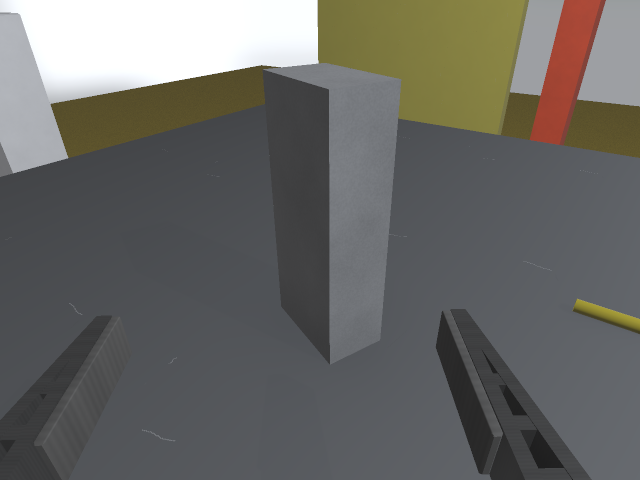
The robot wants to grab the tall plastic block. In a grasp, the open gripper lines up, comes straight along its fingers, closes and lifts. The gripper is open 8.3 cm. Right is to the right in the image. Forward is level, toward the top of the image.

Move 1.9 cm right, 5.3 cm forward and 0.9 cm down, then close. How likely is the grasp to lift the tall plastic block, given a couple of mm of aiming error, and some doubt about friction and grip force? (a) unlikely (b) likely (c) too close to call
c

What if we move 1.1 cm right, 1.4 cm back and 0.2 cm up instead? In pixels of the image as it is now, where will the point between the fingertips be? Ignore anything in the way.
[322, 366]

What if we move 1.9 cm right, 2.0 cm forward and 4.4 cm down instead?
[347, 382]

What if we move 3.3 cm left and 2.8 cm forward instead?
[187, 271]

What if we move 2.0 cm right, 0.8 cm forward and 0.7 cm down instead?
[354, 327]

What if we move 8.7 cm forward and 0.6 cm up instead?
[297, 183]

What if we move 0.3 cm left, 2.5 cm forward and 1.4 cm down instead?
[281, 312]

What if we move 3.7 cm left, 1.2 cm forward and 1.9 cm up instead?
[143, 248]

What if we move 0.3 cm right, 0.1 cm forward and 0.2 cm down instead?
[293, 335]
